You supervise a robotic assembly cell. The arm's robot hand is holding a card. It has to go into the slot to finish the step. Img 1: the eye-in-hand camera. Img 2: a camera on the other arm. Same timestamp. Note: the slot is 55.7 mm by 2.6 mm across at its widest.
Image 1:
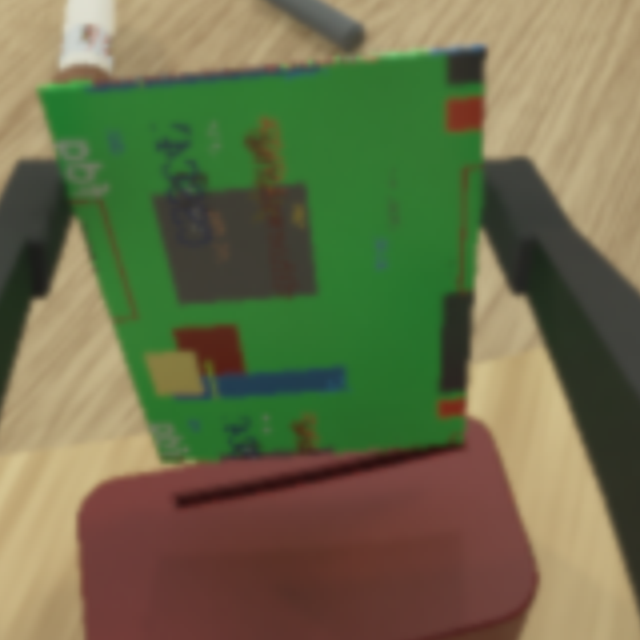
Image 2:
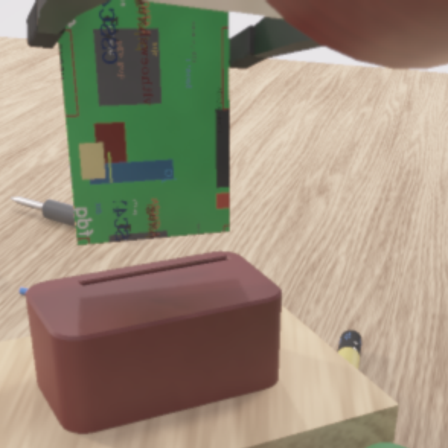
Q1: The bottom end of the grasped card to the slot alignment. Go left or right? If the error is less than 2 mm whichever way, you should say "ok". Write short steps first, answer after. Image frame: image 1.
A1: Lower end at (311, 454), slot at (319, 474)
Gap along the axis ≈ 12.7 mm
Pushed straight in, it lands at (316, 484)
Its miss has a component of 4.4 px left
Scale that way ≈ 5.34 px/mm
Offset = 4.4 / 5.34 = 0.8 mm
Final answer: ok
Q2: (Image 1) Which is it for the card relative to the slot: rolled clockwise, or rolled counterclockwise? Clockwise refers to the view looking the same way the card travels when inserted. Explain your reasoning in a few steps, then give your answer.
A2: Across its lower end, its midline runs from (168, 462) to (456, 440)
Matched to the slot, that would run from (169, 479) to (451, 423)
So it's rolled about 8° clockwise
Final answer: clockwise
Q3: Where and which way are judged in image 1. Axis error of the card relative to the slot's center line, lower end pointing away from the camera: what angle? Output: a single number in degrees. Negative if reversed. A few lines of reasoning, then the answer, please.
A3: Lower end at (311, 454)
50 mm back along its center line: (286, 271)
If it were straight, that would be at (283, 289)
The difference has a component of 18.5 px away from the camera
At about 5.64 px/mm, that's 18.5 / 5.64 = 3.3 mm
Its rear end leans asin(3.3 / 50) = 4° that way, so its lower end points toward the camera
Final answer: -4
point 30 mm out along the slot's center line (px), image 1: (307, 395)
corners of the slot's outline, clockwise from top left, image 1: (173, 495), (460, 435), (464, 446), (175, 507)
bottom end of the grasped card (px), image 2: (155, 238)
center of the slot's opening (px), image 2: (157, 269)
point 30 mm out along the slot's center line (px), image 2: (153, 187)
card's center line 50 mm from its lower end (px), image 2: (148, 86)
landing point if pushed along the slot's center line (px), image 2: (157, 272)
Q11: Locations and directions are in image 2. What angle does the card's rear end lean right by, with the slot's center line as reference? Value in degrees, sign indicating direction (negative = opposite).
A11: 0
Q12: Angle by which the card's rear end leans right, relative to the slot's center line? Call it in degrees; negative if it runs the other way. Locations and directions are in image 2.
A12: 0
